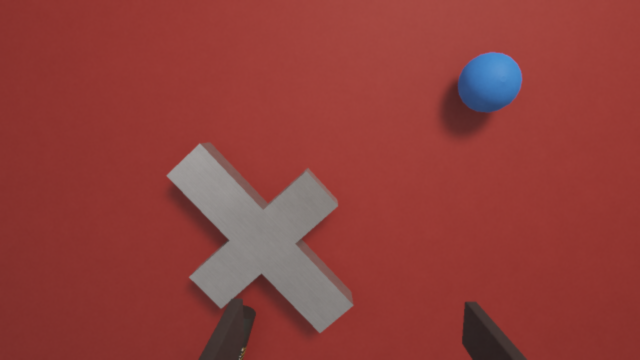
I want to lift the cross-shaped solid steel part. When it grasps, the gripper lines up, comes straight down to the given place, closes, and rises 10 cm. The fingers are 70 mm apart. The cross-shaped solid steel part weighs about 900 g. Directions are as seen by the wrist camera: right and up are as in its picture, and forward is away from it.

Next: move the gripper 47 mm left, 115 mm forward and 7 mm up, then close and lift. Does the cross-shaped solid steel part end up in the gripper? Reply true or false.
true

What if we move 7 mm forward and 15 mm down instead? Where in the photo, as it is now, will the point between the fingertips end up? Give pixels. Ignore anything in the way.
[350, 355]

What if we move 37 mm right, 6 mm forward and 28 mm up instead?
[461, 231]

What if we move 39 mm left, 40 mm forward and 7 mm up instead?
[254, 267]
